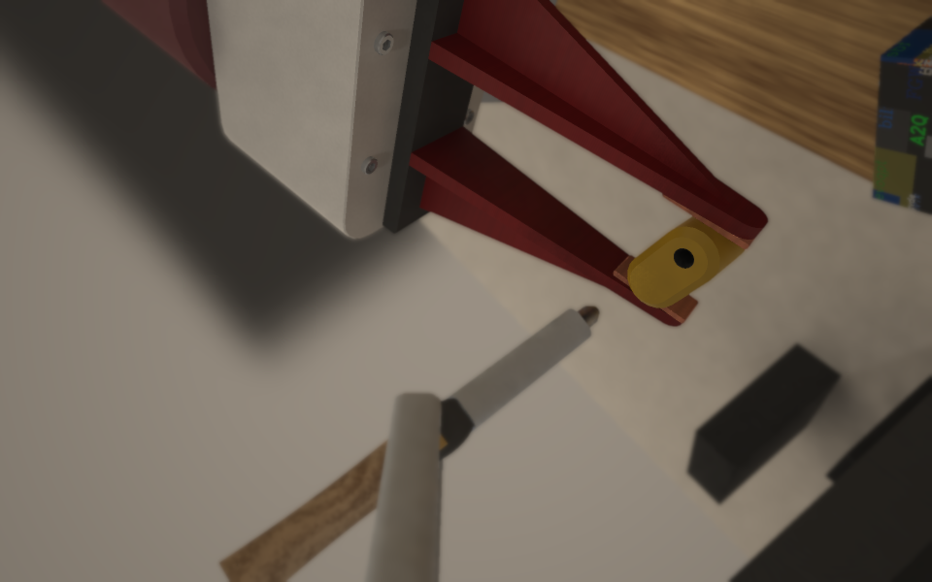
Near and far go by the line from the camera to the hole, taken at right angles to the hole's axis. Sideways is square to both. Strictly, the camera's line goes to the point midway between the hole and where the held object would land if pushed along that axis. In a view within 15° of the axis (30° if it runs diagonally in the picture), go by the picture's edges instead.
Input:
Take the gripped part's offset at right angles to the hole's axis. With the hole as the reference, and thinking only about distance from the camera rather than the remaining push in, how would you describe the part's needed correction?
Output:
Closer to the camera

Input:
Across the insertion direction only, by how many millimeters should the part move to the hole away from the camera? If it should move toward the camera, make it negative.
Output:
-1.7 mm

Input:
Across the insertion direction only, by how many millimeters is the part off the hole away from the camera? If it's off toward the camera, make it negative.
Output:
+1.7 mm

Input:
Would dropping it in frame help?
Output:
Yes

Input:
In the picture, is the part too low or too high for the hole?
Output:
It's too high in the picture.

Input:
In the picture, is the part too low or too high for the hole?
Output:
It's too high in the picture.

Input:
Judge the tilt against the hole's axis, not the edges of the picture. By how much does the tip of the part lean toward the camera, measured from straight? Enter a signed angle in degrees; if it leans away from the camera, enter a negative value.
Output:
6°

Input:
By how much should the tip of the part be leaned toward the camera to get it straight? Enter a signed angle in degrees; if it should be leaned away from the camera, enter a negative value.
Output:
-6°

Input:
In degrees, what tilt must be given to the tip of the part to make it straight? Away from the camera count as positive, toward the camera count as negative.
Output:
+6°

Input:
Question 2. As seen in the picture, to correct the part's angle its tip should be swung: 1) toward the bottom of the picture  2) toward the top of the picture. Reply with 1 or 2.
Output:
1

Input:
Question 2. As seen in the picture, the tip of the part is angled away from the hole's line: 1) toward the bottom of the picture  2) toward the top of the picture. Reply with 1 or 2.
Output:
2

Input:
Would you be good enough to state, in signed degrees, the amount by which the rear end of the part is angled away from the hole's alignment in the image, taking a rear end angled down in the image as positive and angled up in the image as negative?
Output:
+2°
